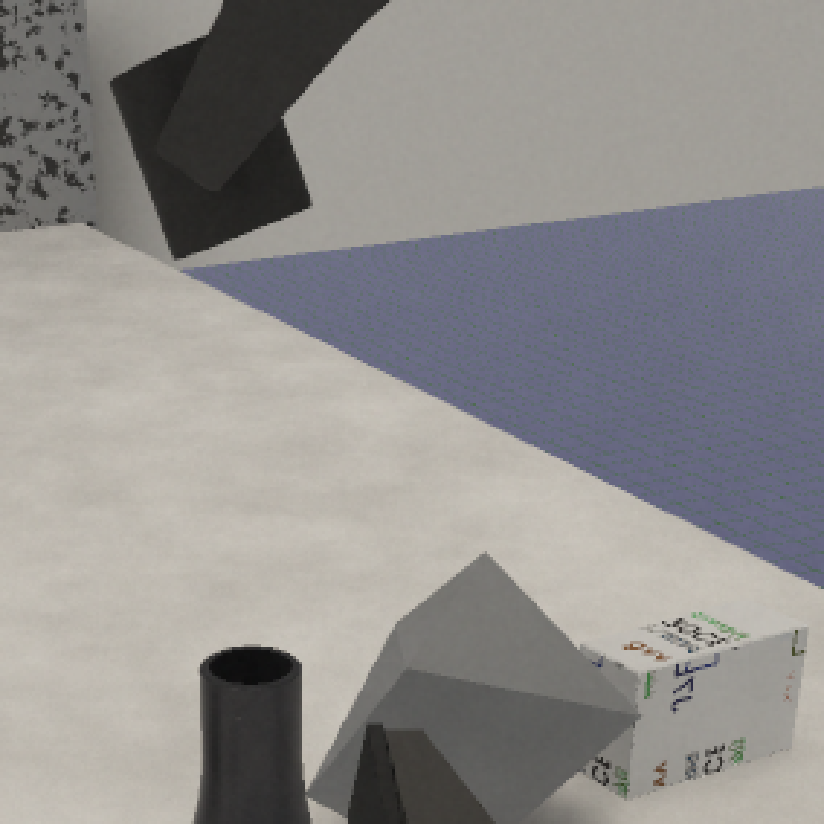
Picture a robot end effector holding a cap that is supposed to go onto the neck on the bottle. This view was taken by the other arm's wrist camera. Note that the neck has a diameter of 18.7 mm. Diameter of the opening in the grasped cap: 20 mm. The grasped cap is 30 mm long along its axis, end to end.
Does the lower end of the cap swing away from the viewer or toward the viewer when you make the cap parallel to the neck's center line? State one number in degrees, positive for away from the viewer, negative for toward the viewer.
10
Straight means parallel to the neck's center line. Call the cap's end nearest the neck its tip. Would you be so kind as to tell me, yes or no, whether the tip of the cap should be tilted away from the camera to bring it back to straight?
Yes
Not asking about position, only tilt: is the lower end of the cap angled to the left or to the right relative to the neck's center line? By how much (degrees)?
19° right
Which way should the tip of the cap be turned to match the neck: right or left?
Left
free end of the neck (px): [250, 666]
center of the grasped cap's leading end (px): [243, 233]
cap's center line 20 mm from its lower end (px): [201, 115]
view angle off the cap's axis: 89°
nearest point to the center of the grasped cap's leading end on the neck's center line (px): [245, 234]
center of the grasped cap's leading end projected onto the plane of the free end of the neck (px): [248, 664]
